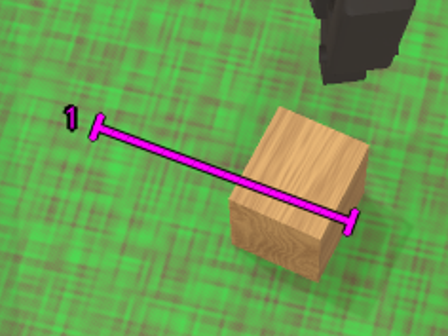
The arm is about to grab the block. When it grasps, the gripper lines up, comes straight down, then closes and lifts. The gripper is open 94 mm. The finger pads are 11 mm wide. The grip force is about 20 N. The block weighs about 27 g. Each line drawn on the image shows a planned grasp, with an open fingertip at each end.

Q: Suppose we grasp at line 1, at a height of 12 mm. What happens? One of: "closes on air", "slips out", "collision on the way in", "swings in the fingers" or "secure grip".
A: secure grip
